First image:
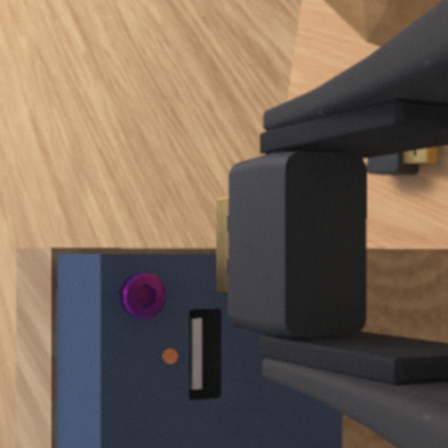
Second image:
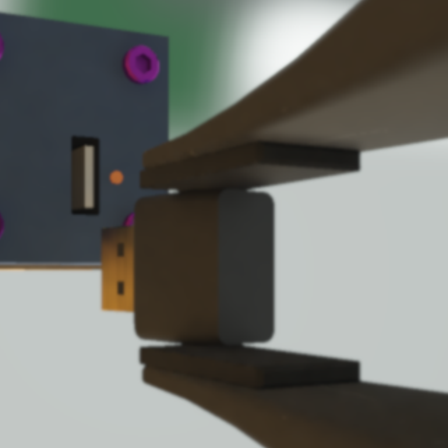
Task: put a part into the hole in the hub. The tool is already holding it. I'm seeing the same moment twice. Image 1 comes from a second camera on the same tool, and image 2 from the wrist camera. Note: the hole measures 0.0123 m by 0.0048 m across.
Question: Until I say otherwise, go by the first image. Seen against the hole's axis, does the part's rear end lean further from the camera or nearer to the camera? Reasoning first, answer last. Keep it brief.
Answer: Leading end at (232, 245)
20 mm back along its center line: (290, 244)
If it were straight, that would be at (313, 244)
The difference has a component of 22.0 px nearer to the camera
At about 8.1 px/mm, that's 22.0 / 8.1 = 2.7 mm
Its rear end leans asin(2.7 / 20) = 8° that way, so its leading end points further from the camera
Answer: Nearer
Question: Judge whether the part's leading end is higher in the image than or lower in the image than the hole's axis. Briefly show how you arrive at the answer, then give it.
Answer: Leading end at (232, 245), hole at (205, 354)
Gap along the axis ≈ 9.6 mm
Pushed straight in, it lands at (201, 246)
Its miss has a component of 107.0 px toward the top of the picture
Scale that way ≈ 7.36 px/mm
Offset = 107.0 / 7.36 = 14.5 mm
Answer: Higher
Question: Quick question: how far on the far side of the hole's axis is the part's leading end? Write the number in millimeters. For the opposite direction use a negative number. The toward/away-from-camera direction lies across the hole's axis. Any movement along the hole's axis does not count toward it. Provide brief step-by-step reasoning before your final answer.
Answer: The first image: leading end at (232, 245), hole at (205, 354)
The second image: leading end at (113, 269), hole at (85, 175)
Let g be the gap along the axis, d the offset away from the first image's camera, and s the offset downward in the first image
s ≈ -14.5 mm
In the first image it looks 0.2 mm out along the axis: 0.42 g + 0.9 d + 0.12 s = 0.2
In the second image it looks 0.0 mm out along the axis: 0.39 g - 0.83 d + 0.39 s = 0.0
Solving: g = 9.6 mm, d = -2.3 mm
Answer: -2.3
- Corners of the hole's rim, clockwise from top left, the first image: (188, 309), (221, 308), (221, 398), (189, 400)
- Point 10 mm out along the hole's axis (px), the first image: (237, 361)
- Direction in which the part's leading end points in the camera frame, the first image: [-0.34, 0.00, 0.94]
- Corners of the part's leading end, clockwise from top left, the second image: (100, 227), (126, 228), (126, 310), (99, 310)
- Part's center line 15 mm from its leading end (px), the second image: (173, 268)
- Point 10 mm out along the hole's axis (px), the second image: (111, 168)
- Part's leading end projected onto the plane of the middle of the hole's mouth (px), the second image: (88, 269)
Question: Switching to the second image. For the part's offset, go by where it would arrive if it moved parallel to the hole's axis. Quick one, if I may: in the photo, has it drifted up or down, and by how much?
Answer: Down, 14.6 mm
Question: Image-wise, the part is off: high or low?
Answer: Low
